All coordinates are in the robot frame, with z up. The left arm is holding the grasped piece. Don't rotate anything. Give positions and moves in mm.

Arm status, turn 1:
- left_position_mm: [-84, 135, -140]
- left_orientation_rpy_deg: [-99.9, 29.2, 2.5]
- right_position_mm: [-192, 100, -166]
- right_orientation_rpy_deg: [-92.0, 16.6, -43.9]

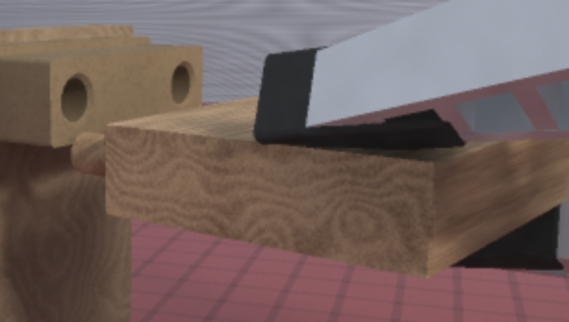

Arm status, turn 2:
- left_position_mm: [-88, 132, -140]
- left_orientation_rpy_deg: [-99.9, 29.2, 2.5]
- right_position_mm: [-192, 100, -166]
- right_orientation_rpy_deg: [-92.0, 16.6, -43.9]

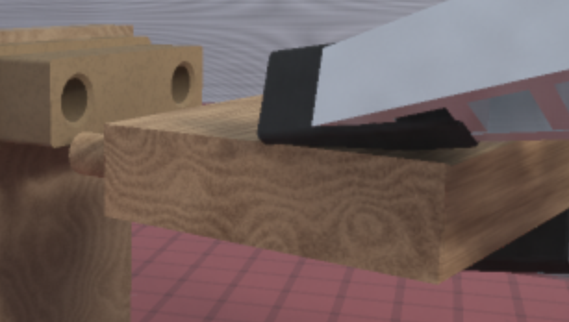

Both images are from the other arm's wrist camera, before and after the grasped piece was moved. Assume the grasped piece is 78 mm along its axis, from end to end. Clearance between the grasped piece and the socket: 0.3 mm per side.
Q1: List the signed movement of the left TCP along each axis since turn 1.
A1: [-4, -3, 0]
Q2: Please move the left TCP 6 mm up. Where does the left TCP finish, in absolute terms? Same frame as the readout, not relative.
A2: [-88, 132, -134]
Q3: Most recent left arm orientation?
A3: [-99.9, 29.2, 2.5]
